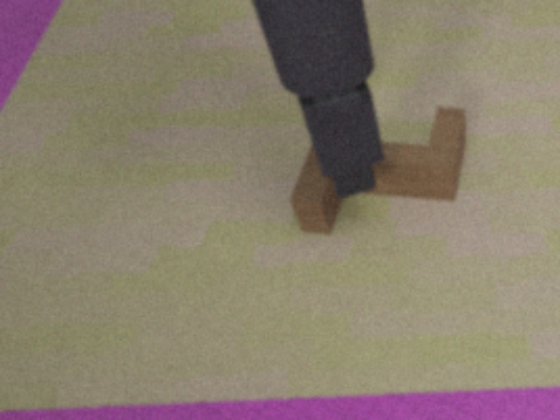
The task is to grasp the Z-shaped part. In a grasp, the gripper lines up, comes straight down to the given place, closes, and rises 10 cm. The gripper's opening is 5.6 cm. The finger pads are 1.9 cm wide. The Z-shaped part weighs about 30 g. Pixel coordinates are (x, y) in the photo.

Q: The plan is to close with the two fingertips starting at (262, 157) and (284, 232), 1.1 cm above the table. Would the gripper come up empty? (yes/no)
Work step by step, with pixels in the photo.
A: Way in: clear.
The fingers overlap it by 1.3 cm from their tips.
They meet a corner or a slope.
That's too steep for friction to hold.
Answer: yes
